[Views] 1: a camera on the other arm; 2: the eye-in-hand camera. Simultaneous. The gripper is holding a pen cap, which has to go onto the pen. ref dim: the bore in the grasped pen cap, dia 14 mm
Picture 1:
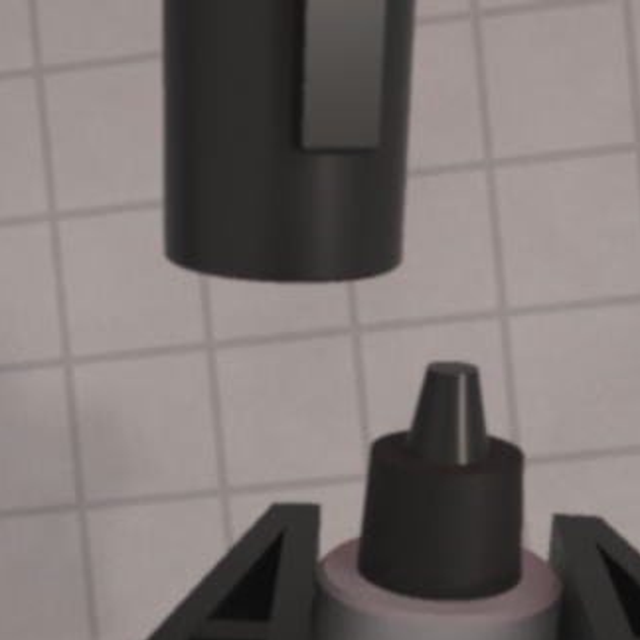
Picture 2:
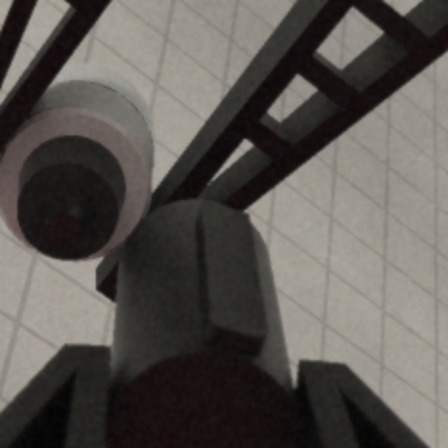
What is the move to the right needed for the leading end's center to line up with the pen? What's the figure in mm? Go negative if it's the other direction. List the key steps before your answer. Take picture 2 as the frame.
Leading end at [194, 271], pen at [64, 230]
Gap along the axis ≈ 9.2 mm
Pushed straight on, it lands at [193, 244]
Its miss has a component of 129.9 px to the right
Scale that way ≈ 8.65 px/mm
Offset = 129.9 / 8.65 = 15.0 mm
So: -15.0
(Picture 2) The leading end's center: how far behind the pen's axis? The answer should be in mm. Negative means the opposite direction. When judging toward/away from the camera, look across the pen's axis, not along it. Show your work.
Picture 2: leading end at [194, 271], pen at [64, 230]
Picture 1: leading end at [283, 259], pen at [452, 367]
Let g be the gap along the axis, d the offset away from picture 2's camera, and s the offset to the right in picture 2
s ≈ 15.0 mm
In picture 2 it looks 1.6 mm out along the axis: 0.32 g + 0.94 d - 0.13 s = 1.6
In picture 1 it looks 6.8 mm out along the axis: 0.97 g + 0.2 d - 0.15 s = 6.8
Solving: g = 9.2 mm, d = 0.6 mm
So: 0.6
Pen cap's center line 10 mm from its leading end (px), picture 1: [286, 112]
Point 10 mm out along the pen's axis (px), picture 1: [461, 236]
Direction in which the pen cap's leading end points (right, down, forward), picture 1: [-0.04, 0.92, 0.39]
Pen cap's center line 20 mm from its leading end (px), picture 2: [198, 341]
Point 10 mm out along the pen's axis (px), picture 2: [58, 259]
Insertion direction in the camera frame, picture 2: [0.01, -0.44, 0.90]
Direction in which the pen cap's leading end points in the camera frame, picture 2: [0.01, -0.44, 0.90]
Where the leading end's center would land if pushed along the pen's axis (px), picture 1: [280, 386]
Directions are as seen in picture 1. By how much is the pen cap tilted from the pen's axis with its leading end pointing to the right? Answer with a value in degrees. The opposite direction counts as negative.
0
